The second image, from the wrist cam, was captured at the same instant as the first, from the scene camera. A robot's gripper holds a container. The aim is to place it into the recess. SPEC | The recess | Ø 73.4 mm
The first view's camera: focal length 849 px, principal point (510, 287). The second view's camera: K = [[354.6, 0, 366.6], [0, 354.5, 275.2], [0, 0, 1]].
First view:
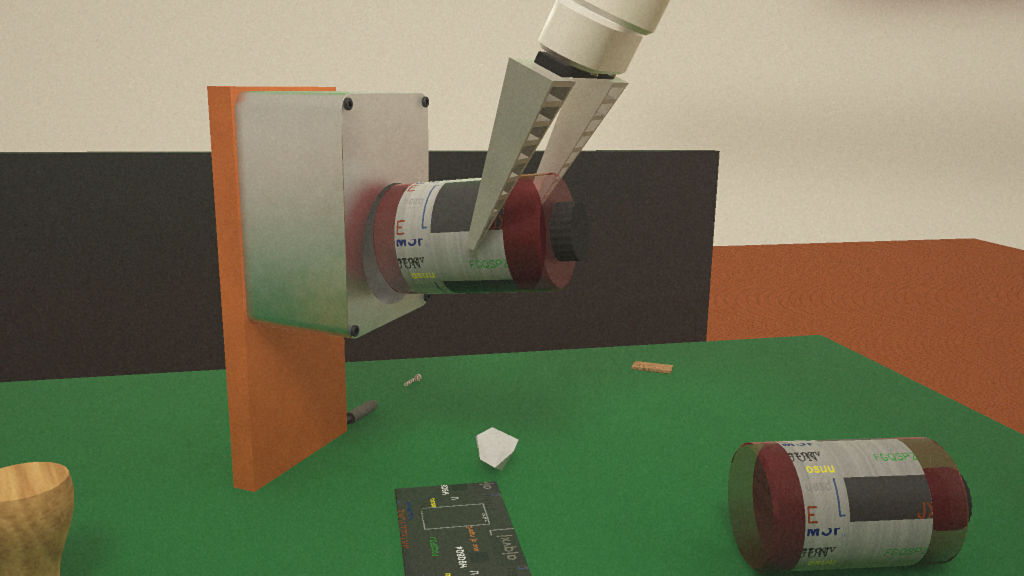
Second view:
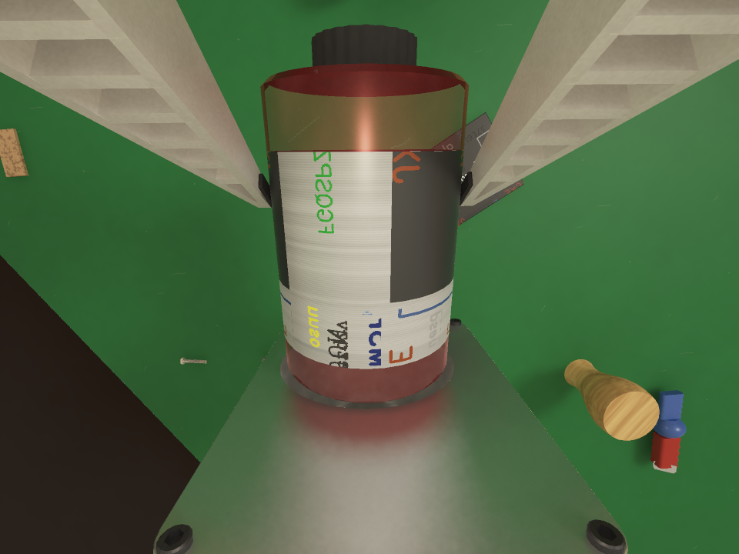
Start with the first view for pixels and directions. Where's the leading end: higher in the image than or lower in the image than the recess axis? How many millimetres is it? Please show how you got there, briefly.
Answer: Leading end at (400, 239), recess at (394, 243)
Gap along the axis ≈ 4.0 mm
Pushed straight in, it lands at (394, 239)
Its miss has a component of 4.8 px up in the image
Scale that way ≈ 1.66 px/mm
Offset = 4.8 / 1.66 = 2.9 mm
Answer: Higher, 2.9 mm

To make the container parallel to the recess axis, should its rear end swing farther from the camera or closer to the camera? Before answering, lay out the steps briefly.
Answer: If it were straight, the container would be seen about 61° from end-on
It's seen about 60° from end-on
Its rear end leans 61 - 60 = 1° closer to the camera, so its leading end points farther from the camera
Answer: Farther

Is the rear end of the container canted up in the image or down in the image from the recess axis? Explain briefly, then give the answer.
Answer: Leading end at (400, 239)
50 mm back along its center line: (476, 235)
If it were straight, that would be at (476, 246)
The difference has a component of 10.4 px up in the image
At about 1.73 px/mm, that's 10.4 / 1.73 = 6.0 mm
Its rear end leans asin(6.0 / 50) = 7° that way, so its leading end points down in the image
Answer: Up
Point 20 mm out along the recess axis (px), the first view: (424, 246)
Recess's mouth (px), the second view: (366, 359)
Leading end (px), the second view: (366, 353)
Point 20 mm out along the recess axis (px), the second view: (366, 315)
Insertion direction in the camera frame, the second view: [0.01, 0.97, 0.22]
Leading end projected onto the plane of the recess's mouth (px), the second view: (367, 362)
